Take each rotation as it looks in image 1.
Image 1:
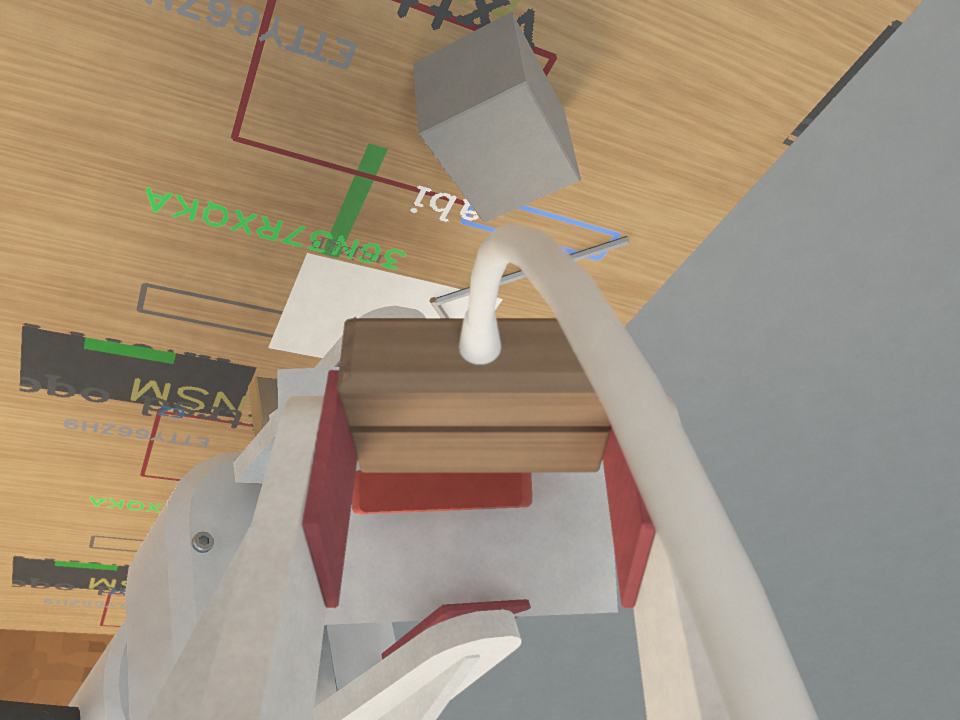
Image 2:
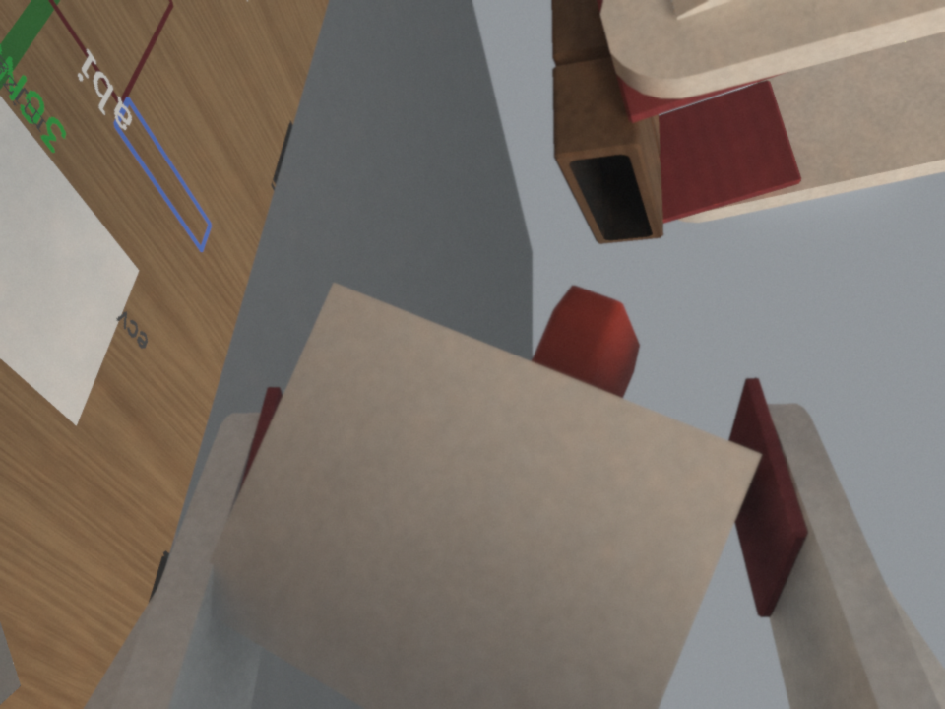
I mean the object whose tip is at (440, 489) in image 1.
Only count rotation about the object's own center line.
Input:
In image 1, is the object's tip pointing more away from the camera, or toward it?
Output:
Toward

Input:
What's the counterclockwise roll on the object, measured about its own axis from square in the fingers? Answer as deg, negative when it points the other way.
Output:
-14
